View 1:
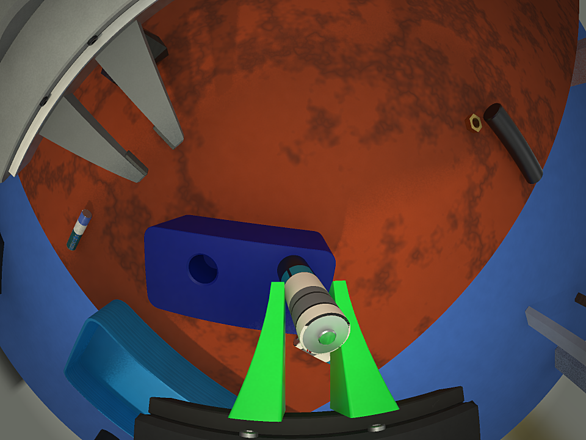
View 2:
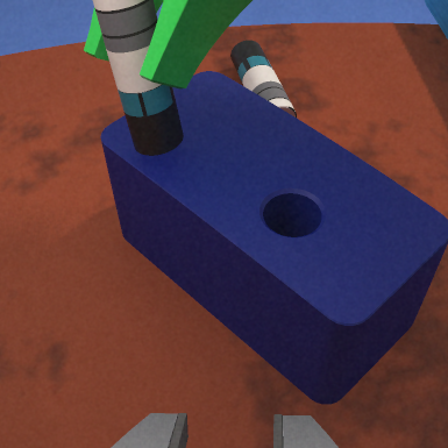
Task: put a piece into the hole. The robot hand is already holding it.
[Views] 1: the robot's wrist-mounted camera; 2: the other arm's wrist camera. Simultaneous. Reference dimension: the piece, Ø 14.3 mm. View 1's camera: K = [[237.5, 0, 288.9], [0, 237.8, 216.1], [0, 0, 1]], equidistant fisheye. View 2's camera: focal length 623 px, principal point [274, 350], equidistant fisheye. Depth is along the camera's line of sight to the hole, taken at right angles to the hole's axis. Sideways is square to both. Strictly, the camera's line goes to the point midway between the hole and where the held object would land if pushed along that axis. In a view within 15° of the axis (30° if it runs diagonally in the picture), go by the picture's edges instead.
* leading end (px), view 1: [292, 269]
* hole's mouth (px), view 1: [201, 270]
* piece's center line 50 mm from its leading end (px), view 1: [326, 335]
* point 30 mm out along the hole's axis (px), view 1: [175, 297]
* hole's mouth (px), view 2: [292, 212]
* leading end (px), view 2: [159, 141]
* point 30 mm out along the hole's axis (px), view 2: [301, 124]
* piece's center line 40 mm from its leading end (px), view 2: [126, 15]
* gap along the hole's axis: 2 mm
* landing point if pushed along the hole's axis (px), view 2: [159, 147]
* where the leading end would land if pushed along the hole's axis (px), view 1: [292, 267]
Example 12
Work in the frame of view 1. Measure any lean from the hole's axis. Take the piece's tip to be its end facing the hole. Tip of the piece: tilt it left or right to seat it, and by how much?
Right by 9.2°
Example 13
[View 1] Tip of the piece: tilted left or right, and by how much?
Left by 9.2°
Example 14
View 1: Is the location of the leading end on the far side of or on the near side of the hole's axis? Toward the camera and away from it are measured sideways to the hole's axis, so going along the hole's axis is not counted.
near side
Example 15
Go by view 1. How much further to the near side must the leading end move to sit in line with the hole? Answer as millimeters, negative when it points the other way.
-23
